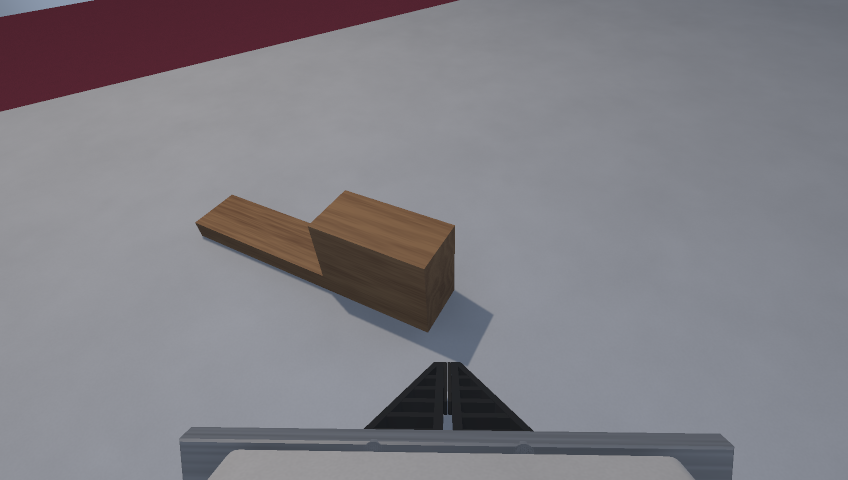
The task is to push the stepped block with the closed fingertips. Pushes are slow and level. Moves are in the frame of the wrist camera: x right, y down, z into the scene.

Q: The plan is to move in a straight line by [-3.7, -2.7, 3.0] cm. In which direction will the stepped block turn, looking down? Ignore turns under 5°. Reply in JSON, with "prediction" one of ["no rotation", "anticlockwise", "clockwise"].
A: {"prediction": "no rotation"}

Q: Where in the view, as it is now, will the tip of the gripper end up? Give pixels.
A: [361, 289]

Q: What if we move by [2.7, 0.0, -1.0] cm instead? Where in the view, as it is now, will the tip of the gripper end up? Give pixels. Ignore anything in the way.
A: [522, 376]

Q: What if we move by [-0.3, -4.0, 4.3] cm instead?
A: [436, 259]

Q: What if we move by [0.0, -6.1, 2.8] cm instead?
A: [443, 214]
